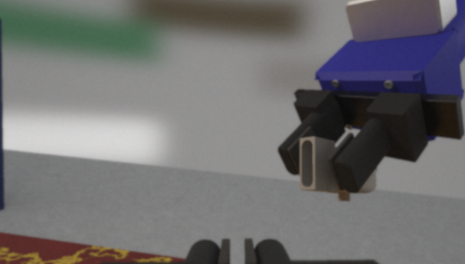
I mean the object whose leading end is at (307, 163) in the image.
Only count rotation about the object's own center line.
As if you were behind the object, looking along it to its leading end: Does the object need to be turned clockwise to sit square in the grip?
No
